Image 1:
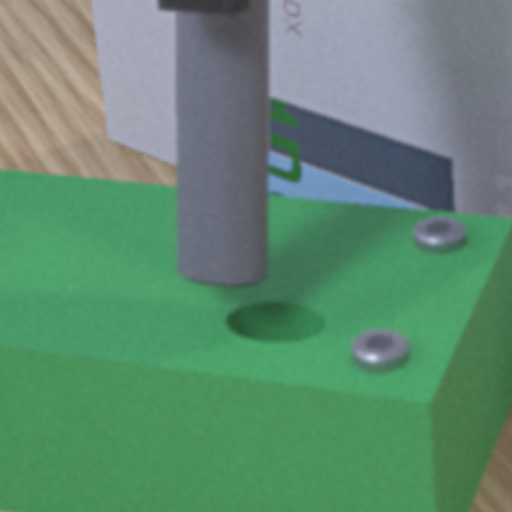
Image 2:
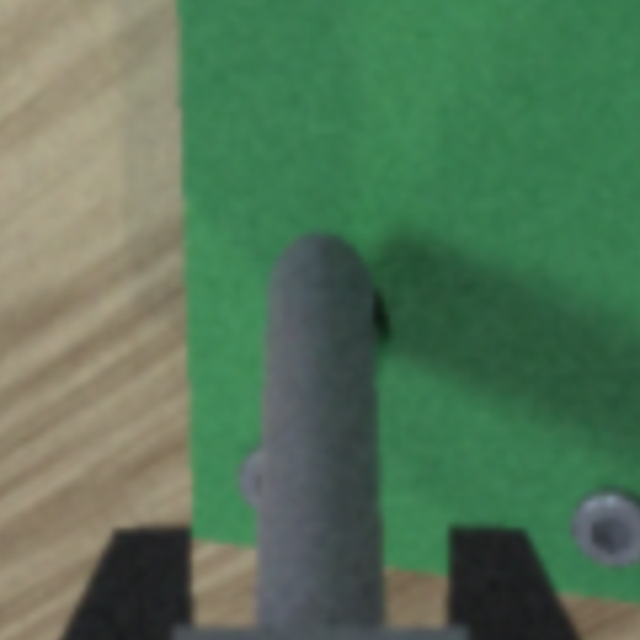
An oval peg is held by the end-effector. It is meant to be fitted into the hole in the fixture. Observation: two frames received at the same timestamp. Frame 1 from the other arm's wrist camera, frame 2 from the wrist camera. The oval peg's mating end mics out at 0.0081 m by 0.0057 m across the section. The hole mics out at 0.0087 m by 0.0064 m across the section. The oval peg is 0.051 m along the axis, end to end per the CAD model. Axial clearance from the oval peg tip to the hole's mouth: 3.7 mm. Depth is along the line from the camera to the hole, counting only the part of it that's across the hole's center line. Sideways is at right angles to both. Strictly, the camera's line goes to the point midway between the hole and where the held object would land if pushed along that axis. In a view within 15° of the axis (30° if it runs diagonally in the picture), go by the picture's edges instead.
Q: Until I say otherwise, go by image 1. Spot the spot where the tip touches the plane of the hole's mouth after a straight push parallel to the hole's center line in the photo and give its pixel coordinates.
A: (226, 316)

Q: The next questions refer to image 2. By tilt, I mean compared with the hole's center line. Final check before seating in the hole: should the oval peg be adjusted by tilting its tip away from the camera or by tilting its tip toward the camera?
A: It should be adjusted by tilting its tip 5° toward the camera.

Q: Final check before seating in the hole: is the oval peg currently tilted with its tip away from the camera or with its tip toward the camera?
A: It is tilted with its tip 5° away from the camera.

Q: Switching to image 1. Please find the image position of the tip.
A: (222, 278)

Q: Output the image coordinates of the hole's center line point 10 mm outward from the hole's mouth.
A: (266, 218)

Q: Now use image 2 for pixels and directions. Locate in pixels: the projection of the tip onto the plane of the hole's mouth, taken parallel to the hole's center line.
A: (335, 261)

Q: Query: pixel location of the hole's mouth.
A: (335, 330)

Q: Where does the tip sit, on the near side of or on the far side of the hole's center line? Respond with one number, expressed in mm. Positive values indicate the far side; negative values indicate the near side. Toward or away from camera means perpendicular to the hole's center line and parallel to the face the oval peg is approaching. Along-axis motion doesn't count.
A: -4

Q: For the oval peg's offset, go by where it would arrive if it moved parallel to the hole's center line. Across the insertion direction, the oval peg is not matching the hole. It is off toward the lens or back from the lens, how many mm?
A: Toward the lens, 4 mm.

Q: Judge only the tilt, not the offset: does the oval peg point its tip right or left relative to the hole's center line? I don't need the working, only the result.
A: left

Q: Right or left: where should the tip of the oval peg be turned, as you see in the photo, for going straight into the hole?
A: right

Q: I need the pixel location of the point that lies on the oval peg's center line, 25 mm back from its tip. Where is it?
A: (320, 572)

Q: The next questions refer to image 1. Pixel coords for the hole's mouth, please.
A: (275, 322)

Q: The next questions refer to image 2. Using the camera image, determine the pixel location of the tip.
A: (320, 293)

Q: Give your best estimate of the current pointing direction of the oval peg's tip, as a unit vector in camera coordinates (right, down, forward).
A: [0.00, -0.44, 0.90]

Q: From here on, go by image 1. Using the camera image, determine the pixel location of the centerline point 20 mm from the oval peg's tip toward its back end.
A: (222, 47)

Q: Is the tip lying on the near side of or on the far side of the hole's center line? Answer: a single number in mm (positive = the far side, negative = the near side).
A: +2

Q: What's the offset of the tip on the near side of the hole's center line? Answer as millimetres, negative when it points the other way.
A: -2
